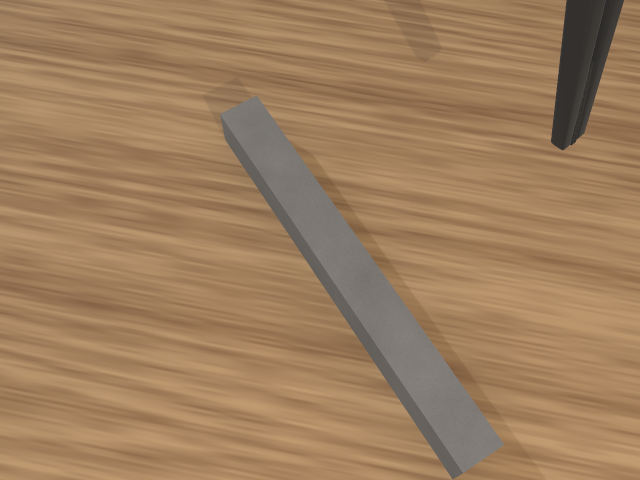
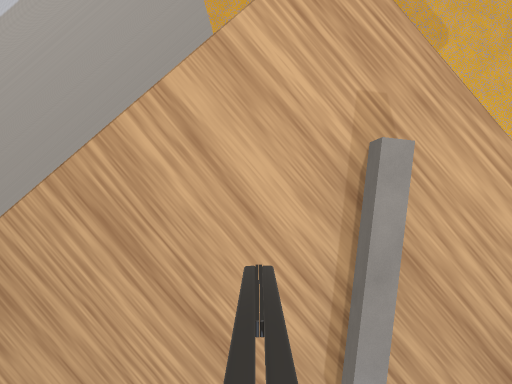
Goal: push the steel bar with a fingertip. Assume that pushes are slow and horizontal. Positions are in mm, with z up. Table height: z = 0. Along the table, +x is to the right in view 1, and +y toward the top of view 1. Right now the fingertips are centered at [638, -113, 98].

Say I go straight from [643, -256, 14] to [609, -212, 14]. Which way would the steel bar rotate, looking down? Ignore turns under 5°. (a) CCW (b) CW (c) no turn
c
